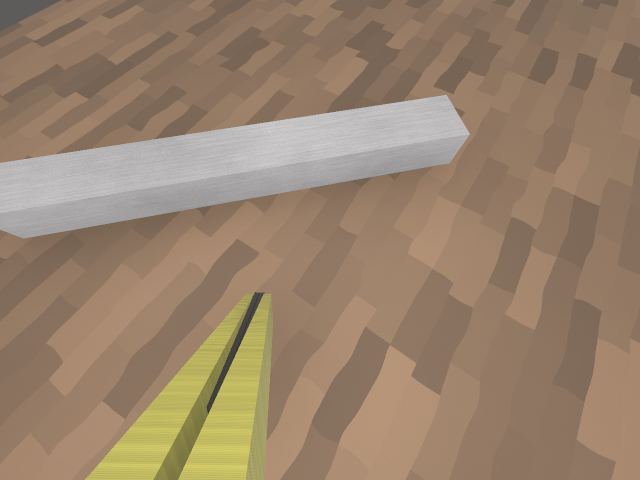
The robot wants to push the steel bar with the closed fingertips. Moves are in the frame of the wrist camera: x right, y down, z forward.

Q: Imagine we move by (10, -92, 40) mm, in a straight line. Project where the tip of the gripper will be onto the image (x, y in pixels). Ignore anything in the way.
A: (297, 109)

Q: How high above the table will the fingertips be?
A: 9 mm

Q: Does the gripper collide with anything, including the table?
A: Yes.
